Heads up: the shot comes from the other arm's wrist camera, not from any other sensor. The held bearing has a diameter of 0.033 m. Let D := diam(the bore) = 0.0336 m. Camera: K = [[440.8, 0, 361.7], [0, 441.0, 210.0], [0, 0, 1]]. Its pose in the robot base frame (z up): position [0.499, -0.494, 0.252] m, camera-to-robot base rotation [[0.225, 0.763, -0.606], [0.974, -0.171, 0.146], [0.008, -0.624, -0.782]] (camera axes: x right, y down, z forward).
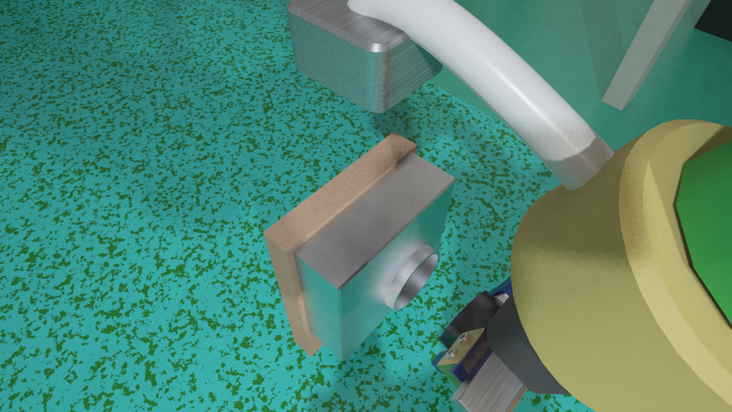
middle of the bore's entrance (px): [417, 281]
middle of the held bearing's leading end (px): [463, 315]
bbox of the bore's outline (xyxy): [395, 254, 437, 309]
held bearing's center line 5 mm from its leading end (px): [471, 323]
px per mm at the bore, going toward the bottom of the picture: 2.0
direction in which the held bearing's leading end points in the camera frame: [-0.66, -0.61, 0.44]
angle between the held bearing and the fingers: 70°
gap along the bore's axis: 27 mm
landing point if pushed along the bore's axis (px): [417, 281]
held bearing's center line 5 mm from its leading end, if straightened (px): [472, 322]
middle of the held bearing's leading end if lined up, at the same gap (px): [462, 316]

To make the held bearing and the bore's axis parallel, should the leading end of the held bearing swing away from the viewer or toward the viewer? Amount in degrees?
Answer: 1° toward

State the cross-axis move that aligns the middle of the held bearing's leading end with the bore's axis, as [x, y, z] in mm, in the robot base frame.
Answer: [0.4, -0.6, 0.9]

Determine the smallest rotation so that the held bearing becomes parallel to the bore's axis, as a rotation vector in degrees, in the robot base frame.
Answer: [1, -2, 6]

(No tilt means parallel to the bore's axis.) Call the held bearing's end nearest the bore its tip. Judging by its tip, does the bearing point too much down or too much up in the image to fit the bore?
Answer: up

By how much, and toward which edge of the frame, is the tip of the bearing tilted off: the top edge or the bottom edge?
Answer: 7° toward the top edge

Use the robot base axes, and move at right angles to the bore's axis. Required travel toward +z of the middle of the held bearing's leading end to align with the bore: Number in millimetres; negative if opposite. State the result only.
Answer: 1
